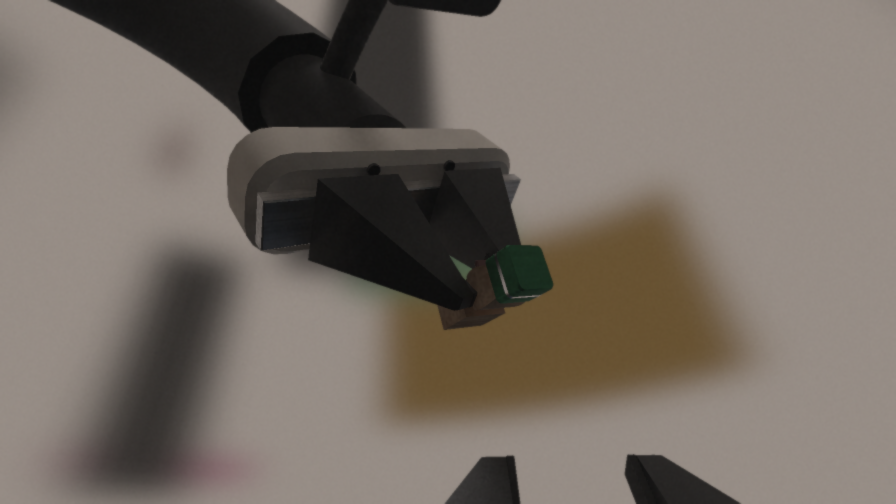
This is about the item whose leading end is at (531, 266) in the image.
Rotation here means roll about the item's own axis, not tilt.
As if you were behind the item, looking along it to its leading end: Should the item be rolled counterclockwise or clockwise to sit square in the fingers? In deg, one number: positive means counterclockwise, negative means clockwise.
-9
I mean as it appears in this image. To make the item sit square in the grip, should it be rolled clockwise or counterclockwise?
Counterclockwise
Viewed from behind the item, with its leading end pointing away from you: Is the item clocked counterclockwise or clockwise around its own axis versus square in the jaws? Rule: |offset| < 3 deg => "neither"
Counterclockwise
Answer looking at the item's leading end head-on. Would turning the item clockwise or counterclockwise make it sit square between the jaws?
Counterclockwise
